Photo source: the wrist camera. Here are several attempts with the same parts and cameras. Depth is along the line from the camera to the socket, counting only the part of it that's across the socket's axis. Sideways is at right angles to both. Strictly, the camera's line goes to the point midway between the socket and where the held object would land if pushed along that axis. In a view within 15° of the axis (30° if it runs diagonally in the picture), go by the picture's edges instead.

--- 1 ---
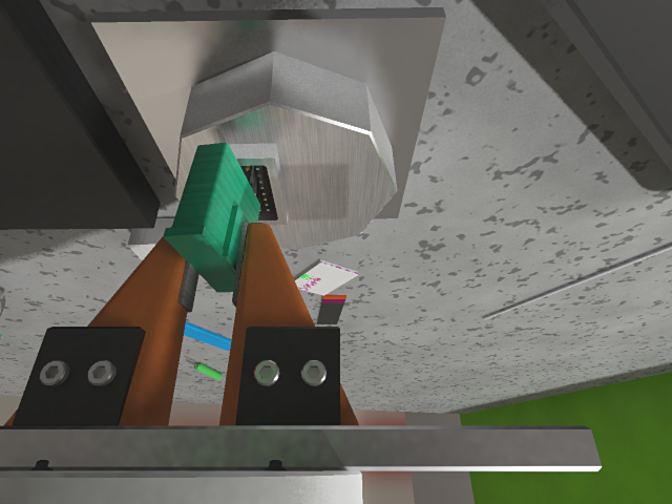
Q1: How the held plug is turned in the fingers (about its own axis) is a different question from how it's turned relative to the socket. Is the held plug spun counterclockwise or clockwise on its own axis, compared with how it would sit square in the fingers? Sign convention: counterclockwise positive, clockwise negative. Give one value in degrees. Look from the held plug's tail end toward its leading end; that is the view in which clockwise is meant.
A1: 9.7
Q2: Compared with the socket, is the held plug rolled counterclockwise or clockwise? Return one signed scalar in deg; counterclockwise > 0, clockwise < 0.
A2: 9.7
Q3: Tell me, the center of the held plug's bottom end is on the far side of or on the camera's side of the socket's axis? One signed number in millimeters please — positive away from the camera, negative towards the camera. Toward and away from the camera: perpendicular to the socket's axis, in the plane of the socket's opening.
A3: -7
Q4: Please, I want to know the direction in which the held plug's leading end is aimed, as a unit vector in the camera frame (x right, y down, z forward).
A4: [0.04, -0.85, 0.52]

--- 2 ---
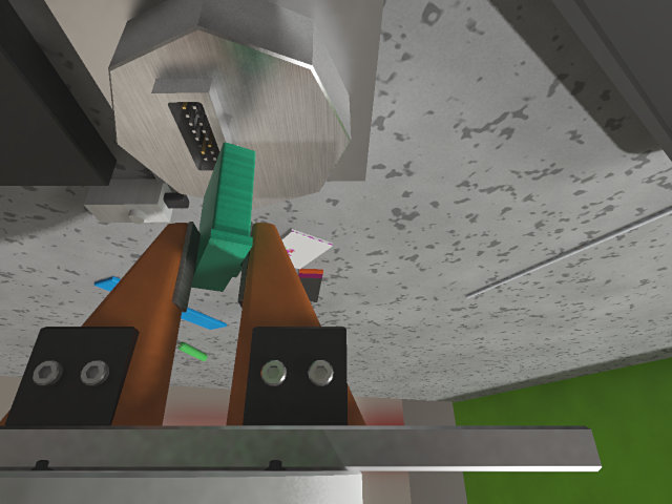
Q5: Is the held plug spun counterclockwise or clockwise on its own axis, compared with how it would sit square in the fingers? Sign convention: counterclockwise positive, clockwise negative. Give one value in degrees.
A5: -27.1
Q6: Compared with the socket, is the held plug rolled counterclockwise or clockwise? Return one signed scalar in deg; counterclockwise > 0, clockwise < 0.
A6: -27.1
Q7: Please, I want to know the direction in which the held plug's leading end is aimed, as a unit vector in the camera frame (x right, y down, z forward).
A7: [-0.04, -0.88, 0.48]

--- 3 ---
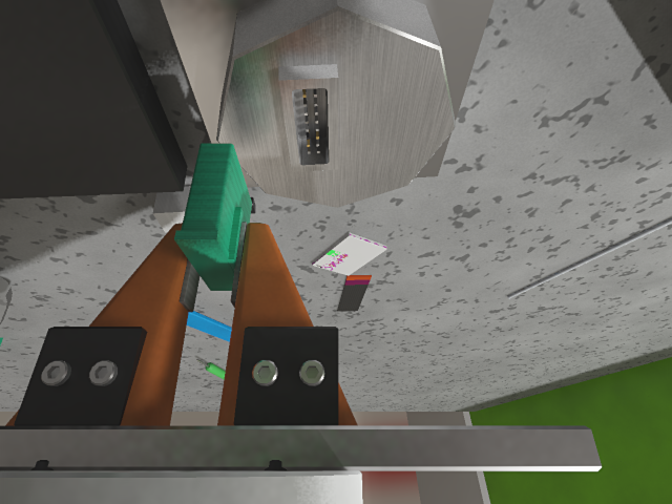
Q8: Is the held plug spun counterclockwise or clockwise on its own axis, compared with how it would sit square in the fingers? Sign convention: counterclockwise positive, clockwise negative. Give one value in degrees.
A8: 0.0
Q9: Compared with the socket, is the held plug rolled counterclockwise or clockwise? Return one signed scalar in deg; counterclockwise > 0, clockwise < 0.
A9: 0.0
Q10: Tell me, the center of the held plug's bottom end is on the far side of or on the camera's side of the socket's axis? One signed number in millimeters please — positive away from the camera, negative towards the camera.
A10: 9
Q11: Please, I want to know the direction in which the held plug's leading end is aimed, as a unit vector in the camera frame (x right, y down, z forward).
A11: [0.00, -0.88, 0.48]

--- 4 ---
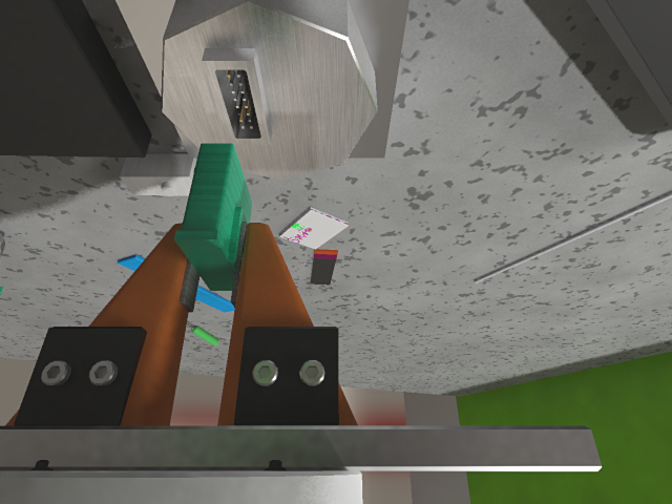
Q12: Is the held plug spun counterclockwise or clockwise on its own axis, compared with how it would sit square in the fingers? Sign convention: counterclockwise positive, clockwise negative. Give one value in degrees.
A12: 0.0
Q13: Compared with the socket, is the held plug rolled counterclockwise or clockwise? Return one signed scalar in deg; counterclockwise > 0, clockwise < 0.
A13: 0.0
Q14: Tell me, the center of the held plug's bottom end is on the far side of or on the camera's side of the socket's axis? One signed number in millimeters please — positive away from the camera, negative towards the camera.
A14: 0
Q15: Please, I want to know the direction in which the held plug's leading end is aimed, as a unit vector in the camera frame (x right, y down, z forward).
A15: [0.01, -0.88, 0.48]
